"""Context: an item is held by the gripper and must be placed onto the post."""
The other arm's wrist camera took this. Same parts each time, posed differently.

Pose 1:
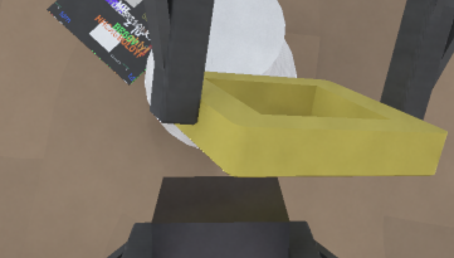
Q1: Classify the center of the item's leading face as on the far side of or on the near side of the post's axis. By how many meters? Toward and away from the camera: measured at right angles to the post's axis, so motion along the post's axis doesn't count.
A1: 0.0025 m to the far side
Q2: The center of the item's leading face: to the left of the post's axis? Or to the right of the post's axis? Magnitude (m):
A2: 0.0131 m right

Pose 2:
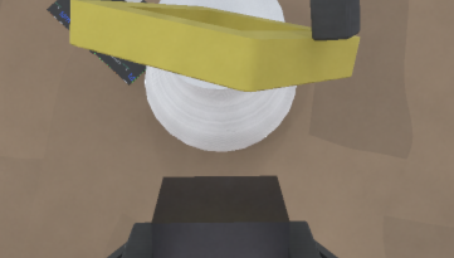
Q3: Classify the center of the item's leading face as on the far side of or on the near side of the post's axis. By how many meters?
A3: 0.0108 m to the far side
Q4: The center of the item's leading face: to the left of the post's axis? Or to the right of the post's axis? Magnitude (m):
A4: 0.0003 m left

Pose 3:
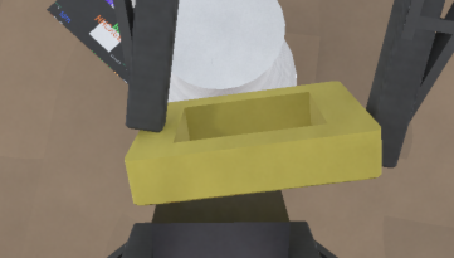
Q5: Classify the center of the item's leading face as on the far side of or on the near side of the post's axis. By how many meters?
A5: 0.0012 m to the far side
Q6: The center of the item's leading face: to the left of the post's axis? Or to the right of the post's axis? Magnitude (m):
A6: 0.0065 m right

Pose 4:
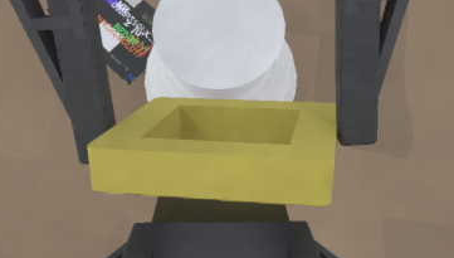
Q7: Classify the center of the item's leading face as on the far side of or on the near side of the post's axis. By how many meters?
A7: 0.0023 m to the far side
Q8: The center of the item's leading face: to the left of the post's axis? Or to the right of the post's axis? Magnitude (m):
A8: 0.0016 m right

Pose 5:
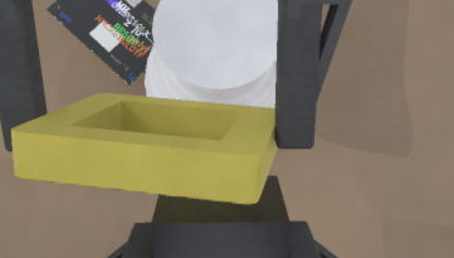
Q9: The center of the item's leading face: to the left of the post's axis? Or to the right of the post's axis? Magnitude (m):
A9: 0.0112 m left

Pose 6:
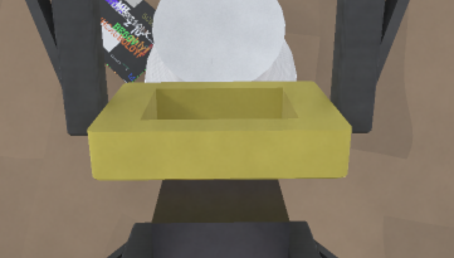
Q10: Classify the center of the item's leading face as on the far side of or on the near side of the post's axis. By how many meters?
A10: 0.0000 m
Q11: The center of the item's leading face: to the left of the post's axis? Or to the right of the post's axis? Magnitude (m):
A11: 0.0000 m

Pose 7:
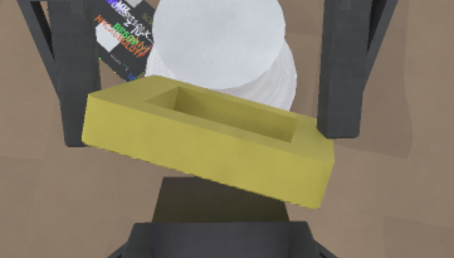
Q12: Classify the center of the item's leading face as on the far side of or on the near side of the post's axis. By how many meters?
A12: 0.0020 m to the far side
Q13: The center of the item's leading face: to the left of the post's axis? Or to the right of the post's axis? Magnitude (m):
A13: 0.0003 m left

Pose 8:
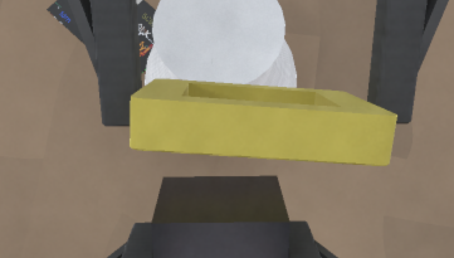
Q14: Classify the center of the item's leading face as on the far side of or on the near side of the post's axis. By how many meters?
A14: 0.0006 m to the near side
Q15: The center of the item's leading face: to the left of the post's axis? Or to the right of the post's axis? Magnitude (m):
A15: 0.0066 m right
